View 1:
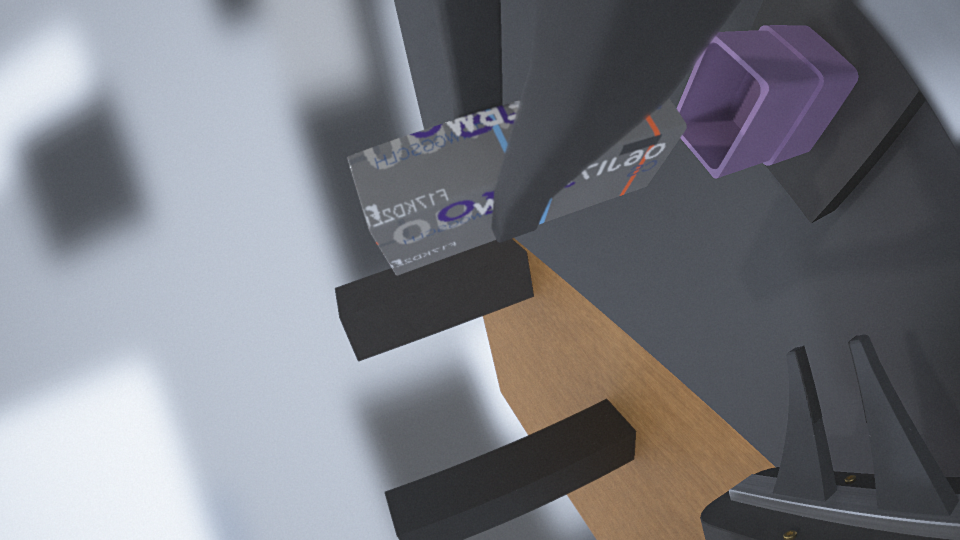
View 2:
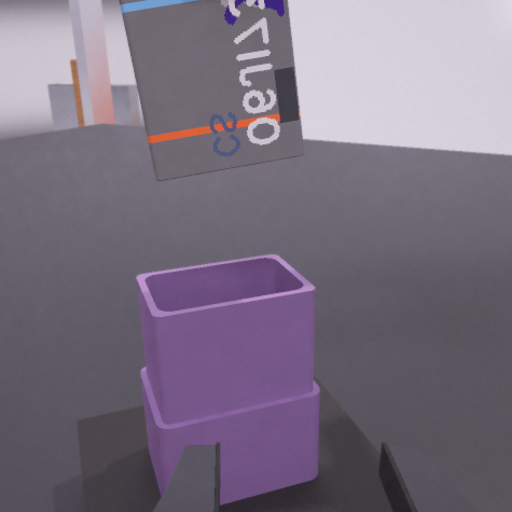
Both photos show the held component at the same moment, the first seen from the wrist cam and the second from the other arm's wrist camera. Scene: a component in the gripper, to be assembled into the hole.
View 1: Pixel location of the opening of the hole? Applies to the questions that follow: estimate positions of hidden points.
[714, 107]

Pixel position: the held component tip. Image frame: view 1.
[647, 131]

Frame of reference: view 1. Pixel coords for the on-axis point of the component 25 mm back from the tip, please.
[579, 152]

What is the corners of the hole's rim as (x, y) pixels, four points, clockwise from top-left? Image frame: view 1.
[710, 37], [764, 87], [714, 173], [673, 125]

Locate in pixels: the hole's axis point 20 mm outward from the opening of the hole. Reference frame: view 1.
[676, 116]

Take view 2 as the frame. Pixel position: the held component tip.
[226, 161]

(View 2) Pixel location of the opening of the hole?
[222, 281]

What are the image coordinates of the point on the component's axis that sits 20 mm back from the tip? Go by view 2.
[214, 84]

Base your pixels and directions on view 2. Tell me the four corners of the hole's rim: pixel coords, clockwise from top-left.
[142, 276], [272, 256], [308, 287], [159, 313]

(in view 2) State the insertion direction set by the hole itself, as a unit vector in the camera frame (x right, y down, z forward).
[0.04, 0.93, 0.36]

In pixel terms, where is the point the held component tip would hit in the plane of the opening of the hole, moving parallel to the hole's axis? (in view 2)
[232, 287]

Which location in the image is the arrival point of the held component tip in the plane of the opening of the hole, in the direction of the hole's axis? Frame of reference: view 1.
[724, 113]

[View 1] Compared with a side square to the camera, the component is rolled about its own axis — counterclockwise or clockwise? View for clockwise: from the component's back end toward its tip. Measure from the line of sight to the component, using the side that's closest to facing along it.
counterclockwise

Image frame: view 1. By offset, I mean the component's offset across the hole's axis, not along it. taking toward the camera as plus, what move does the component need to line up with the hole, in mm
-4.3 mm

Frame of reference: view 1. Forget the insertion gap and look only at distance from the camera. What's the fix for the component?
Move it away from the camera.

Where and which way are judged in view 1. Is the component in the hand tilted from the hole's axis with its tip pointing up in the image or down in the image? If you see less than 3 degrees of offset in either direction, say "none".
none

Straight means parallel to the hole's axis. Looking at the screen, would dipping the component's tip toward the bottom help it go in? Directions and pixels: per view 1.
Yes

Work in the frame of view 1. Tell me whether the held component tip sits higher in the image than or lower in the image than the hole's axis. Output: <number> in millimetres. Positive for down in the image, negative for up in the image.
2.8

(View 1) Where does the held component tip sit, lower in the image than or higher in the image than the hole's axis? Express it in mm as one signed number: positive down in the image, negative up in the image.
2.8

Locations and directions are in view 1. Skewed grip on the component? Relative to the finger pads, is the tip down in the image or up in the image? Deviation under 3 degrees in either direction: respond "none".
none

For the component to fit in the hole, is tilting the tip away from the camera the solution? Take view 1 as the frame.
Yes

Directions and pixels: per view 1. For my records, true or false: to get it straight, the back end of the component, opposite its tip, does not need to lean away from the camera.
True

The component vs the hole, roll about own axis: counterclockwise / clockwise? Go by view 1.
clockwise

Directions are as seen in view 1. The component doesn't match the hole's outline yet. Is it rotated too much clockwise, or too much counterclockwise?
It's rotated too much clockwise.
